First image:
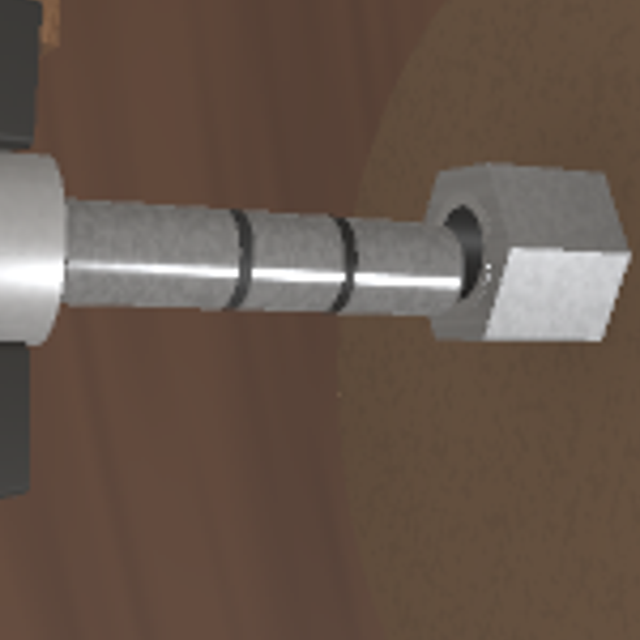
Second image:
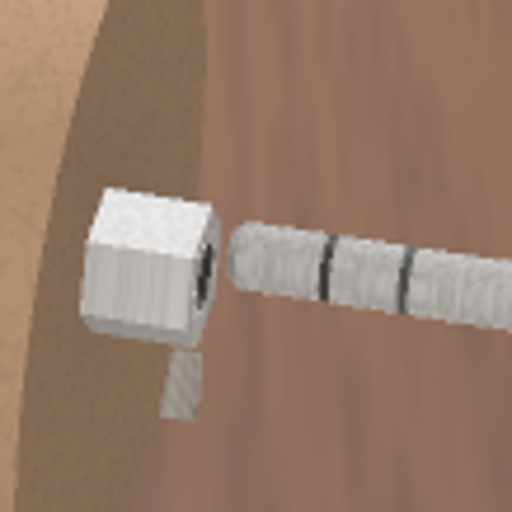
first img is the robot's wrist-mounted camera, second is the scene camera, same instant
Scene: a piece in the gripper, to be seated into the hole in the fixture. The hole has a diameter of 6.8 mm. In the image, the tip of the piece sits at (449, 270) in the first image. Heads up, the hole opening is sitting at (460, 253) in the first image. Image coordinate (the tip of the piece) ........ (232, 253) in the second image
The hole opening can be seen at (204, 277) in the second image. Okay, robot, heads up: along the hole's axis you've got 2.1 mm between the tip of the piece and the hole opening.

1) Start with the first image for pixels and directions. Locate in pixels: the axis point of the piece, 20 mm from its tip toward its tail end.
(185, 257)

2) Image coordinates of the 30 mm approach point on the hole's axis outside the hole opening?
(60, 235)

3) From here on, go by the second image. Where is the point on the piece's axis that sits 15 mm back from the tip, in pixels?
(388, 277)

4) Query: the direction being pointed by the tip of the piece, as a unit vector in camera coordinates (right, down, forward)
[-0.99, -0.15, 0.06]

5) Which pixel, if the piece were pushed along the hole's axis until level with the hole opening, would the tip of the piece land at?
(210, 249)

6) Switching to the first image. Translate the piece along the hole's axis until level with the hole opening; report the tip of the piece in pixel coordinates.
(475, 271)

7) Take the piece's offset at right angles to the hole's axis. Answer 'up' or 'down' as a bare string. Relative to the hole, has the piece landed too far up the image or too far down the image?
down

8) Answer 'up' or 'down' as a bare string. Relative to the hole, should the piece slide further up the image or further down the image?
up

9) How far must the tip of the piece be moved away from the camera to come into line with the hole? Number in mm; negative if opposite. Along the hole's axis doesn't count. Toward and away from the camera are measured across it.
2.4

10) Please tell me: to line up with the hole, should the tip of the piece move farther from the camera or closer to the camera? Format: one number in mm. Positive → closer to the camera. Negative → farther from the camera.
-2.4

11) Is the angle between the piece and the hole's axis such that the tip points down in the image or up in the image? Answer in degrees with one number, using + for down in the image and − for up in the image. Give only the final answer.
1
